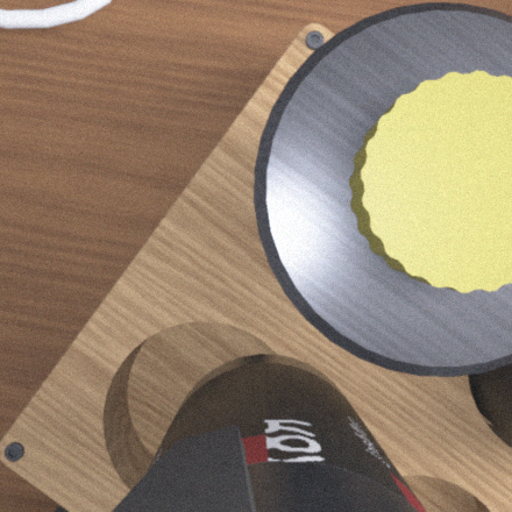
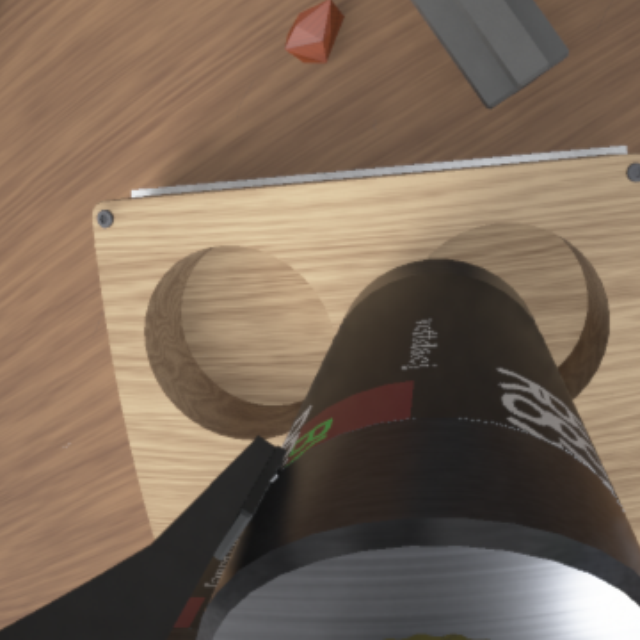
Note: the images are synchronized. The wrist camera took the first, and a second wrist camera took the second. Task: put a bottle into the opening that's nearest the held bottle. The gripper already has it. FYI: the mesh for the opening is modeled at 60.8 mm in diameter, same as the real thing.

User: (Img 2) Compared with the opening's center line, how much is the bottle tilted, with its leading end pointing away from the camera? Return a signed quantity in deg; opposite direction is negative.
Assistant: -4
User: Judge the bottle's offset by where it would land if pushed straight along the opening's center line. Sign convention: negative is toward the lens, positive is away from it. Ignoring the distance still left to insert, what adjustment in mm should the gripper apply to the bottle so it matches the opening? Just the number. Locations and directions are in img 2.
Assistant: -4.0
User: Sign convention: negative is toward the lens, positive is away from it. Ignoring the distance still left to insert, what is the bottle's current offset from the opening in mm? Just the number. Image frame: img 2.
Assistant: 4.0
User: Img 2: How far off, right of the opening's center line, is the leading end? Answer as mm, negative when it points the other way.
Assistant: -19.7
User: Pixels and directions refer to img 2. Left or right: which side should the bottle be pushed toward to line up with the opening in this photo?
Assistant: right
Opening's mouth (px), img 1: (203, 421)
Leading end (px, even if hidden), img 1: (265, 449)
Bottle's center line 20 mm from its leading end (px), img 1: (266, 472)
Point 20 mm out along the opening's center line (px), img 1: (194, 445)
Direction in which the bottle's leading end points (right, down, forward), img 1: [-0.04, 0.05, 1.00]
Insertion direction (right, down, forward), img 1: [0.00, 0.00, 1.00]
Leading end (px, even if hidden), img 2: (438, 355)
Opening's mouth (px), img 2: (505, 328)
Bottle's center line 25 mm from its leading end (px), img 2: (438, 391)
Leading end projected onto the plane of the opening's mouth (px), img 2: (438, 352)
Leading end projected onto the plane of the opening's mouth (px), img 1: (265, 445)
